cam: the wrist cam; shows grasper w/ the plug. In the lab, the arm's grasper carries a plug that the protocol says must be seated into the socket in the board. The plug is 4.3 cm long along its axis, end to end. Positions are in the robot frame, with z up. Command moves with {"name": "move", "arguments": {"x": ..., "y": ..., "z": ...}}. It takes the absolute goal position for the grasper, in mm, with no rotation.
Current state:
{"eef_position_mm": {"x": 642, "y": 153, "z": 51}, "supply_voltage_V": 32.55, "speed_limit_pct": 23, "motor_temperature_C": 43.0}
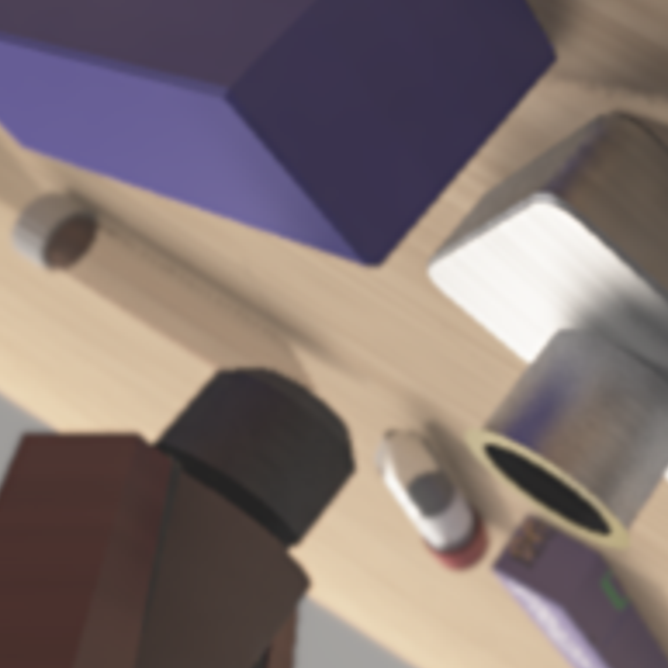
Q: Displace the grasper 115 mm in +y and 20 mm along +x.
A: {"name": "move", "arguments": {"x": 662, "y": 268, "z": 51}}

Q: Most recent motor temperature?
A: 43.0 C
